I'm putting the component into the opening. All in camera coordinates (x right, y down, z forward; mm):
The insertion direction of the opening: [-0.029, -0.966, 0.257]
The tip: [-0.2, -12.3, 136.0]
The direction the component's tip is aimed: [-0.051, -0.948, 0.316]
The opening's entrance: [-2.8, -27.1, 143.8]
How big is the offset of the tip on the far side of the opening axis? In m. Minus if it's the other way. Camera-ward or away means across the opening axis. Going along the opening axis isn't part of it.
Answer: -0.0037

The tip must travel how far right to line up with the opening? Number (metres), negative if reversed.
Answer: -0.0021

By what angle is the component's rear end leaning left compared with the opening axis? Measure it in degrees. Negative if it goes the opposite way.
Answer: -1

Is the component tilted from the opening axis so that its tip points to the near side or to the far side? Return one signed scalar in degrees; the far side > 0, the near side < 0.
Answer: 4
